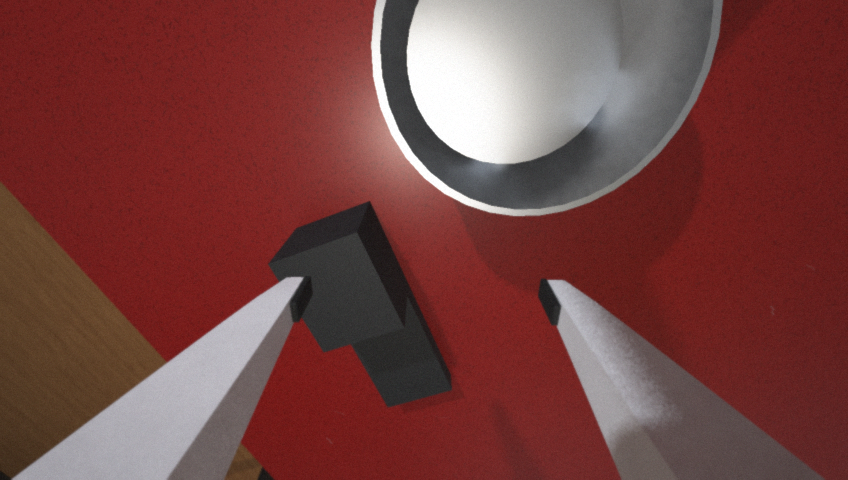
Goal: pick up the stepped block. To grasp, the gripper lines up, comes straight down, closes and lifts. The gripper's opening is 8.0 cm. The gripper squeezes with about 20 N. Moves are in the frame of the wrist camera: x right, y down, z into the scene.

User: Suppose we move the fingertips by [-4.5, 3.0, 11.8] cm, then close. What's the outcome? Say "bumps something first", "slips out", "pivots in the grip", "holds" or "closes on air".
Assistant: holds

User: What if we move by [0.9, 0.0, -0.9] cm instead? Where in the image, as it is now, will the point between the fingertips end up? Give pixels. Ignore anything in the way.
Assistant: [451, 289]

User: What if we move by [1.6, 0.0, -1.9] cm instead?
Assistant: [478, 293]

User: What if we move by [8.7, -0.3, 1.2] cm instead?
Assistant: [650, 274]

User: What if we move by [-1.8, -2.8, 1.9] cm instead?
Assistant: [380, 210]
